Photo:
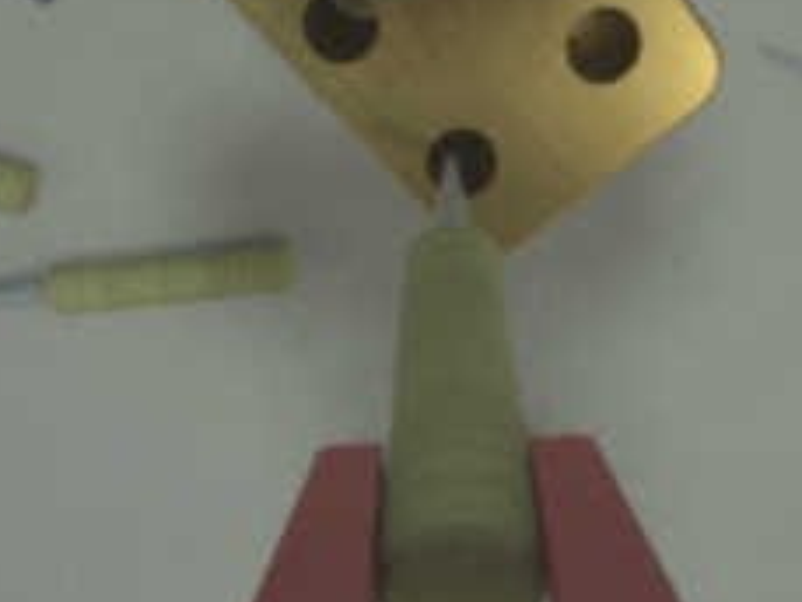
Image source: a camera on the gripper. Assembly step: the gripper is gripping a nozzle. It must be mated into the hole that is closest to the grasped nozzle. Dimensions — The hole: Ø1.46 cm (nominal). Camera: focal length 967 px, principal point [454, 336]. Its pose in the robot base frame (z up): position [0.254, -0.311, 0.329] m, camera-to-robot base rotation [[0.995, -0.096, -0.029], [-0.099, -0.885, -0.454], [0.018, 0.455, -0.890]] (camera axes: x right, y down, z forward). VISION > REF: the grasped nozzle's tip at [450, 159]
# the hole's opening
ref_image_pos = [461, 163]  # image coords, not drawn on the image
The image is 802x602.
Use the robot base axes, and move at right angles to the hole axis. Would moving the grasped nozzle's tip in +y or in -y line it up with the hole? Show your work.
Move right ≈ 2.3 mm, along [1.00, -0.03, 0.00]
Move away from the camera ≈ 1.7 mm, along [-0.03, -1.00, 0.00]
y: 2.3 × -0.03 + 1.7 × -1.0 = -1.8 mm
So: -y
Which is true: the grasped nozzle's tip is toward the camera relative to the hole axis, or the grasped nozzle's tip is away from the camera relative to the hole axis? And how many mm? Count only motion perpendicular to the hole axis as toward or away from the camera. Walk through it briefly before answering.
Leading end at [450, 159], hole at [461, 163]
Gap along the axis ≈ 2.0 mm
Pushed straight in, it lands at [449, 156]
Its miss has a component of 8.0 px toward the camera
Scale that way ≈ 4.84 px/mm
Offset = 8.0 / 4.84 = 1.7 mm
So: Toward, 1.7 mm
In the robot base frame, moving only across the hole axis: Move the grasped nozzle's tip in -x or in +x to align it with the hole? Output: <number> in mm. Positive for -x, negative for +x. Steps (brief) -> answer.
Move right ≈ 2.3 mm, along [1.00, -0.03, 0.00]
Move away from the camera ≈ 1.7 mm, along [-0.03, -1.00, 0.00]
x: 2.3 × 1.0 + 1.7 × -0.03 = 2.2 mm
So: -2.2
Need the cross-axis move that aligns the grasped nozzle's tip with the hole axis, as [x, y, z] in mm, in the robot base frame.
[2.2, -1.7, 0.0]
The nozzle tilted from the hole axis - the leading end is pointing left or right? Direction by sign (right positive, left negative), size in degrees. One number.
0
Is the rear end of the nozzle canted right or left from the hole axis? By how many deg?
0 deg
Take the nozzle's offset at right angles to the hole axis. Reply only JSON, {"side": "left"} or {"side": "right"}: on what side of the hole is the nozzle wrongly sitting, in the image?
{"side": "left"}
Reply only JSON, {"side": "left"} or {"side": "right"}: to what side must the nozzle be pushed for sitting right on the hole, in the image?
{"side": "right"}
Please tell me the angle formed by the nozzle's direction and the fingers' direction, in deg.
1 deg
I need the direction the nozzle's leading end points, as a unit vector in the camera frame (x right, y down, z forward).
[-0.01, -0.46, 0.89]
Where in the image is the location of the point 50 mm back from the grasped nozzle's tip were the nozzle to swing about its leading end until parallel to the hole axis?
[454, 254]
